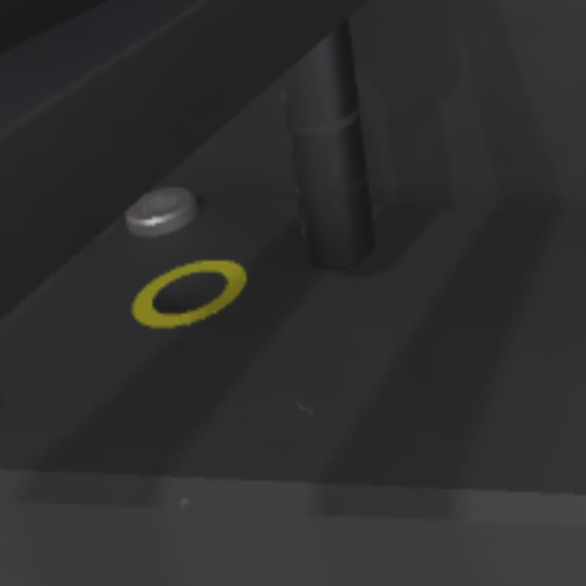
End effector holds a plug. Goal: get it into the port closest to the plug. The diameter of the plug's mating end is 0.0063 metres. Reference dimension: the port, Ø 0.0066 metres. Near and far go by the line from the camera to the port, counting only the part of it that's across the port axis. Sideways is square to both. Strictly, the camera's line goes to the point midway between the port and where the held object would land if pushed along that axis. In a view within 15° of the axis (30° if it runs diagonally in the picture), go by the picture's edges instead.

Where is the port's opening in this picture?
(190, 292)

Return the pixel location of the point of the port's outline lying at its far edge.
(187, 274)

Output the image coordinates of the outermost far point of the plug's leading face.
(338, 246)

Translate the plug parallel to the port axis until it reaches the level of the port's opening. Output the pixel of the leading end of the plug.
(347, 284)

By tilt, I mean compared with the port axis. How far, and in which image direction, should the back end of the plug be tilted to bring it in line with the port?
3° to the left

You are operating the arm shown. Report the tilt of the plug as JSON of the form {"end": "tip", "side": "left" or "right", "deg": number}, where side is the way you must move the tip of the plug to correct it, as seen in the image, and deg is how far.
{"end": "tip", "side": "right", "deg": 3}

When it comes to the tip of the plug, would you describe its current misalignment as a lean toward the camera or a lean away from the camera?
Toward

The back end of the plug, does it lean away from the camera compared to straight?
Yes

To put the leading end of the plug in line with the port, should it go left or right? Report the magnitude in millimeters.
left, 13.3 mm
